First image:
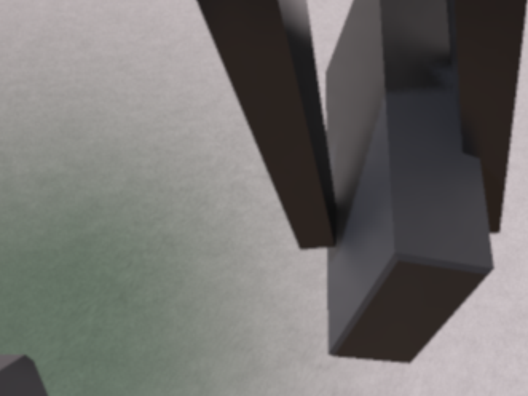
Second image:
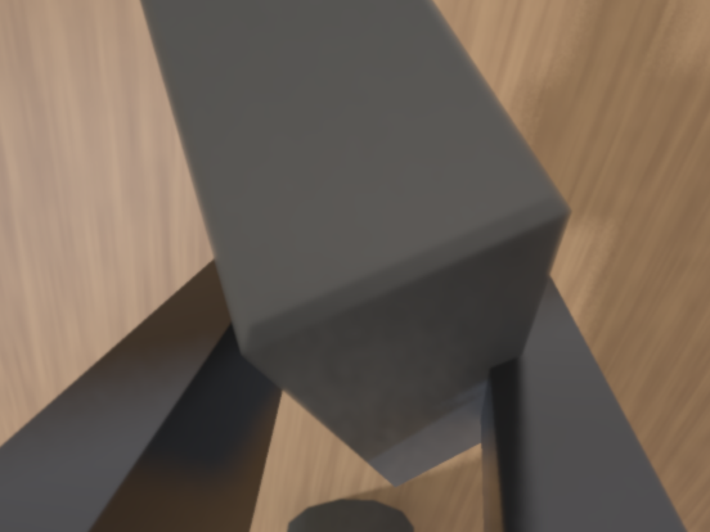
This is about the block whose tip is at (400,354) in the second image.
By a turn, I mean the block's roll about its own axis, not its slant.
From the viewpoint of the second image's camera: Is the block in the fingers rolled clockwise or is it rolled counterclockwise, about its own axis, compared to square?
counterclockwise
